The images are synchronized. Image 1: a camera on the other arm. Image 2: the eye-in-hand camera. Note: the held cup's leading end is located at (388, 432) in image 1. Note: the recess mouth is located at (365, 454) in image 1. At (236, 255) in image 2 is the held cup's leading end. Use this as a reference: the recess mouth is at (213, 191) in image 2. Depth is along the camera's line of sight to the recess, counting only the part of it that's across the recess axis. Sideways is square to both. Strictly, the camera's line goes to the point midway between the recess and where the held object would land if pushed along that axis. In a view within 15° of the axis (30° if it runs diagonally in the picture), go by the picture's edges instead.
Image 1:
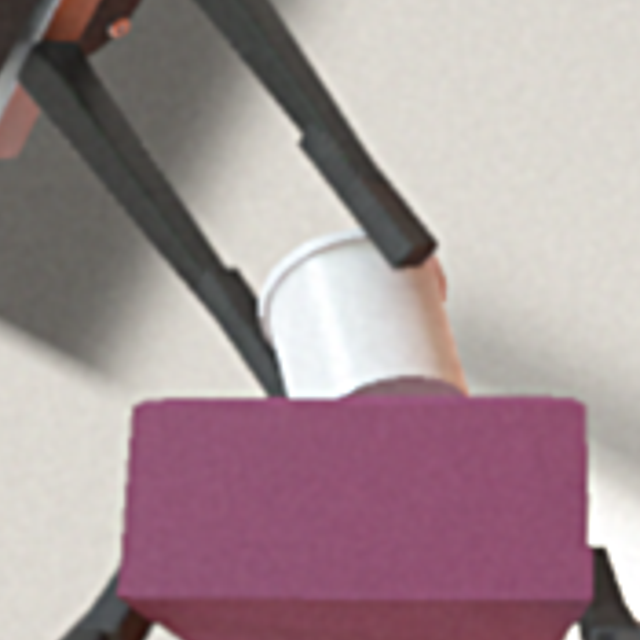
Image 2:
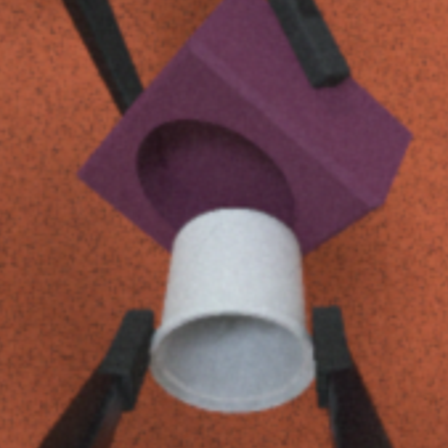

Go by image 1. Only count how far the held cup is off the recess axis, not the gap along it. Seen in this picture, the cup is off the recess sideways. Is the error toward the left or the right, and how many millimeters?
Toward the right, 3 mm
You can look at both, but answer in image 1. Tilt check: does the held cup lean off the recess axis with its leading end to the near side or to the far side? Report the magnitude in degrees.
near side, 17.7°
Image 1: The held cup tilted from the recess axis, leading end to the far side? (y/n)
no
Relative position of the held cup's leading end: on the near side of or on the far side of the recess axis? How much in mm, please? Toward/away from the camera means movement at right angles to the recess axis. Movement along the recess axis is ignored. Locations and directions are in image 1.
far side, 12 mm
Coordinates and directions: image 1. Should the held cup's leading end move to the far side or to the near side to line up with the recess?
near side
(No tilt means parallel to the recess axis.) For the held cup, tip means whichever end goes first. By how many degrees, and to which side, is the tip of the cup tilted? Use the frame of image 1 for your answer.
12.7° to the right
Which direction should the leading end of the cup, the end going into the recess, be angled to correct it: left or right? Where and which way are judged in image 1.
left
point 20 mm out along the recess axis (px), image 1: (368, 328)
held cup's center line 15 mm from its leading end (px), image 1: (369, 360)
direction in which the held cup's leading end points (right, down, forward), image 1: [0.24, 0.82, -0.52]
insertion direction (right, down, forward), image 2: [0.36, -0.68, 0.64]
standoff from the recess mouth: 8 mm
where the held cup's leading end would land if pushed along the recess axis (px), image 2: (250, 232)
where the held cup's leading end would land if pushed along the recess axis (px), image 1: (388, 479)
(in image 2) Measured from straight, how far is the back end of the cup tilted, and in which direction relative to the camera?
10.4°, toward the camera
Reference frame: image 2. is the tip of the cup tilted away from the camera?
yes
